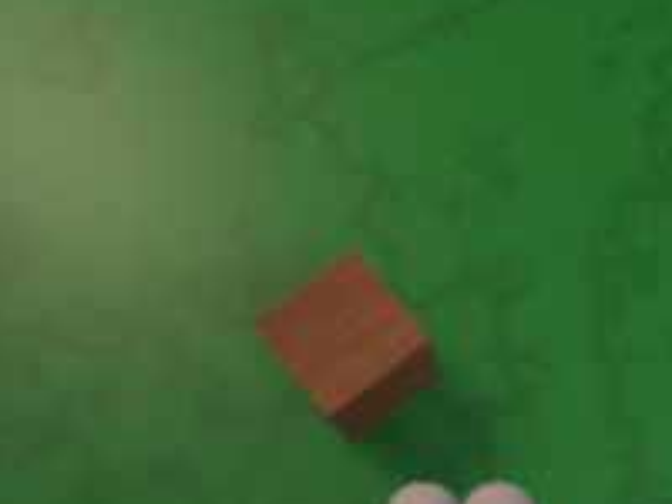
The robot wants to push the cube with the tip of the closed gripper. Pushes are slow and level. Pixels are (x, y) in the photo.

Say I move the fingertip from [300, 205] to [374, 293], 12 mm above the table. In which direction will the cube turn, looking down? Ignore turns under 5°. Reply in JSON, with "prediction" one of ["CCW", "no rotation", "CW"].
{"prediction": "CW"}
